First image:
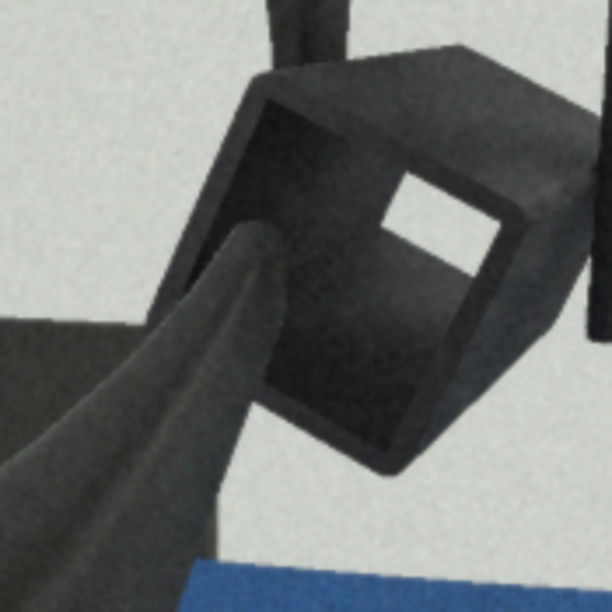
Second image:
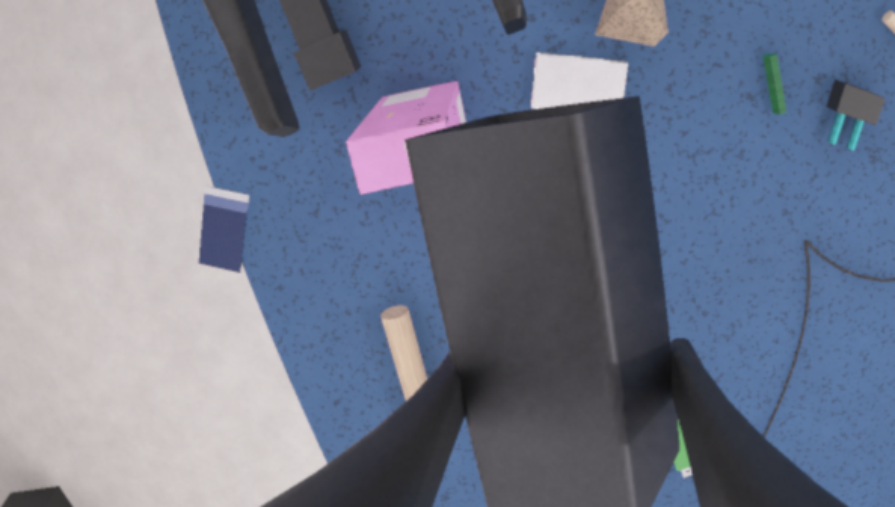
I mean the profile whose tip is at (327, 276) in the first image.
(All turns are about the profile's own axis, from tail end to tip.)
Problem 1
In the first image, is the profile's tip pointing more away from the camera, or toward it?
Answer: toward
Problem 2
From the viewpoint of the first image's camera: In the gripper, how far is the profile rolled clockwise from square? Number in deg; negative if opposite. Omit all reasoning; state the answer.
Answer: 22
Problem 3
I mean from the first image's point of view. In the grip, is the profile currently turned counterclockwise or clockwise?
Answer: clockwise
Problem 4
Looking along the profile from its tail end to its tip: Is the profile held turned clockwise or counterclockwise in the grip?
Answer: counterclockwise
